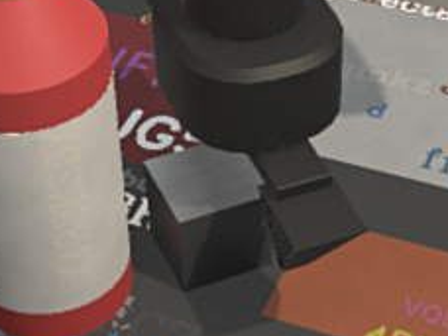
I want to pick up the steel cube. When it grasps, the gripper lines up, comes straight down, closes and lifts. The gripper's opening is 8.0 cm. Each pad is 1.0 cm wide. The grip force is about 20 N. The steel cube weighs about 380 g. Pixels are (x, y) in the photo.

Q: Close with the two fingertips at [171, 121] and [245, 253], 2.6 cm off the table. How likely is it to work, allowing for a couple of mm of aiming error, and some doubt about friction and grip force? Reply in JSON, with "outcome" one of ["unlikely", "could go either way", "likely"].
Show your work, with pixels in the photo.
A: Way in: clear.
The fingers overlap it by 1.1 cm from their tips.
Width at the pads: 3.6 cm
Once gripped, the pads press on it head-on.
Weight: about 380 g
Center of mass: [208, 213], 0.2 cm horizontally from the middle of where it's gripped
The pads can hold that.
Answer: {"outcome": "likely"}
